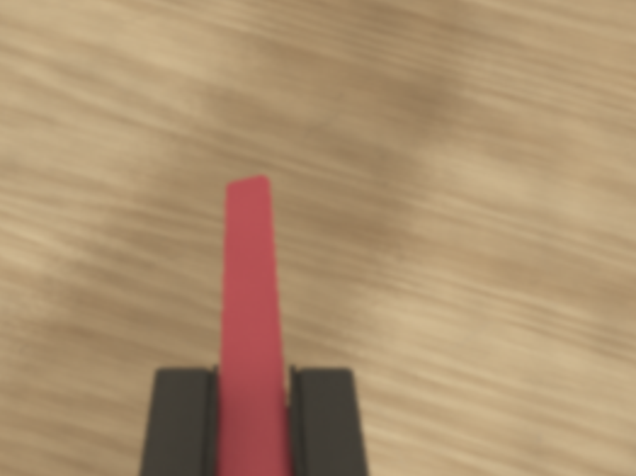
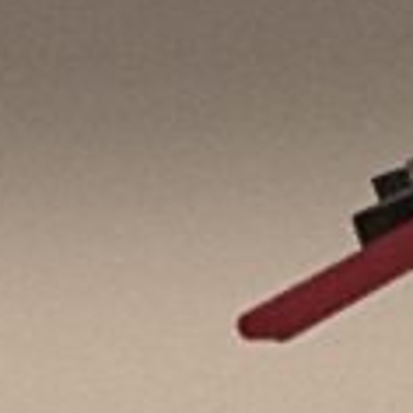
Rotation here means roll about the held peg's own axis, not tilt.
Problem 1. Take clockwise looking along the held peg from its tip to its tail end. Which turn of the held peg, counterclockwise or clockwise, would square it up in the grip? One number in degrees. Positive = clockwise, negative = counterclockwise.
-15

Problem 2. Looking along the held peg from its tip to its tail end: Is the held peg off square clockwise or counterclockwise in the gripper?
Clockwise

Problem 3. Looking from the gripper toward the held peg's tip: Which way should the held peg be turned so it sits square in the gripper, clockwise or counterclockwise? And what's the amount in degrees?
Clockwise, 15°

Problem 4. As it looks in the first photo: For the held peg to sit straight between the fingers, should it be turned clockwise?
Yes
